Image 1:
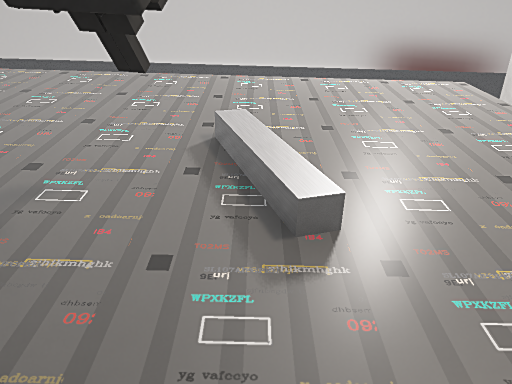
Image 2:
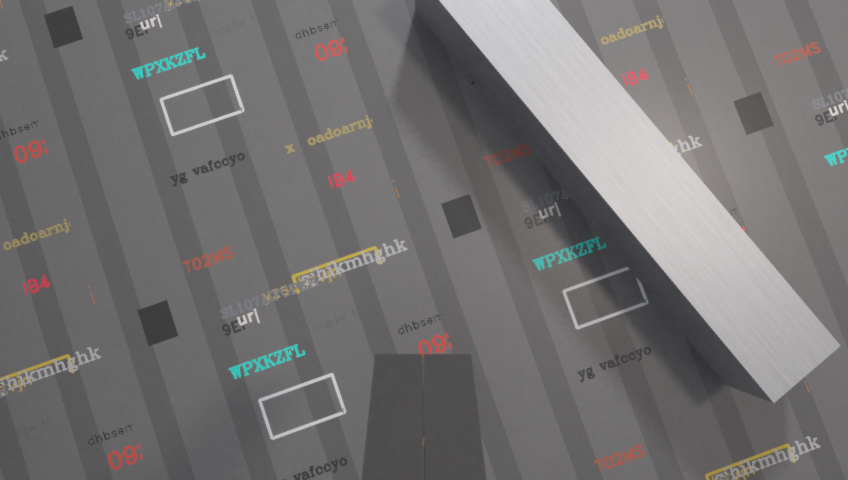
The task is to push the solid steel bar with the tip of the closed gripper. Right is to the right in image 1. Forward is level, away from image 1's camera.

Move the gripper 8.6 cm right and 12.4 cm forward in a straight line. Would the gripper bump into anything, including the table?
No.
